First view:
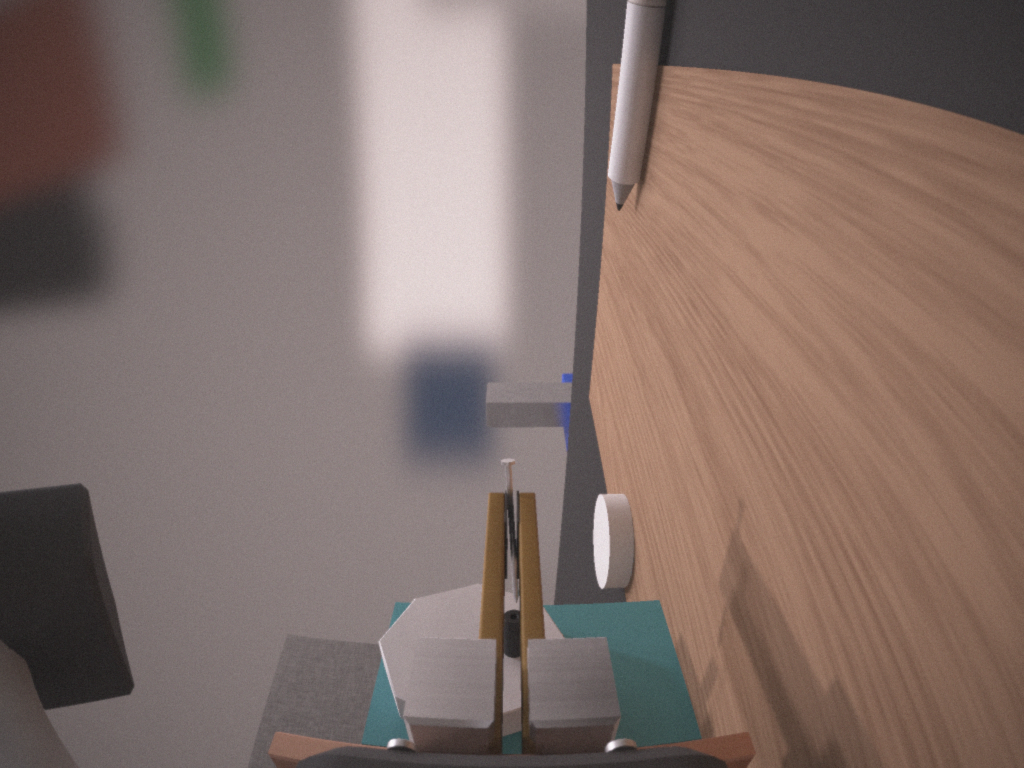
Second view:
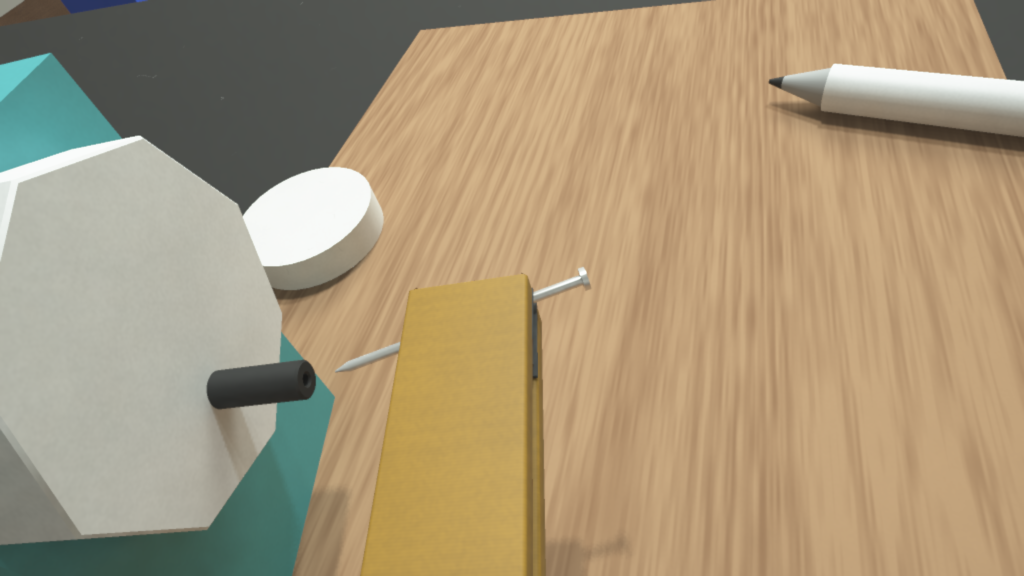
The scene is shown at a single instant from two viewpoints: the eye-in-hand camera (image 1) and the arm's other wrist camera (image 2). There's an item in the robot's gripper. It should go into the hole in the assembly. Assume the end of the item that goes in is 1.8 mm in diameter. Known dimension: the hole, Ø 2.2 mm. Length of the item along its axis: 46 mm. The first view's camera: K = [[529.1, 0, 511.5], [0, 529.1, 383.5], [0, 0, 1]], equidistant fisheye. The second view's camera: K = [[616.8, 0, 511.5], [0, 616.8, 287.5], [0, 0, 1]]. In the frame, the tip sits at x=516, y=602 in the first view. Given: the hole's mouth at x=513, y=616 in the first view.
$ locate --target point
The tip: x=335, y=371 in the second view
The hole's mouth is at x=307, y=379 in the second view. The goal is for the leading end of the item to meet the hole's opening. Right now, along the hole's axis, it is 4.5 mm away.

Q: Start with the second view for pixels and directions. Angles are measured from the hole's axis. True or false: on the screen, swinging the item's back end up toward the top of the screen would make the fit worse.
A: True

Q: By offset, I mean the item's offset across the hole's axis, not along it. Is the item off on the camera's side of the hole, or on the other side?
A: the other side
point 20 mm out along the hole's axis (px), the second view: x=417, y=366
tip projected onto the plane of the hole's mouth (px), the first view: x=516, y=612
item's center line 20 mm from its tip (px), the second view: x=442, y=331
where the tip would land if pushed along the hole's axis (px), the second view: x=311, y=374
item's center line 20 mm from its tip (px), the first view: x=513, y=545

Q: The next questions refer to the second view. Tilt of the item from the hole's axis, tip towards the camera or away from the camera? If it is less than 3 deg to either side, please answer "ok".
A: towards
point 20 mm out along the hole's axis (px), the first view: x=514, y=569
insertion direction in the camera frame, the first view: [0.00, 0.94, 0.35]

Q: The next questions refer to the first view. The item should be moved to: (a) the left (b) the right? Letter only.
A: a

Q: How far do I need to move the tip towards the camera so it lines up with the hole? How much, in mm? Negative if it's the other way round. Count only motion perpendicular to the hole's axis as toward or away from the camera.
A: 1.5

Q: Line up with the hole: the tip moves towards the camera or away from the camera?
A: towards

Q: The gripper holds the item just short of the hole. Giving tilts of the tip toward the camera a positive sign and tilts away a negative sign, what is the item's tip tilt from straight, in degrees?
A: +14°

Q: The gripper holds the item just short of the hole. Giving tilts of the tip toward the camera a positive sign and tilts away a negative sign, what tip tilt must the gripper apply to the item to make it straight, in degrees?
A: -14°
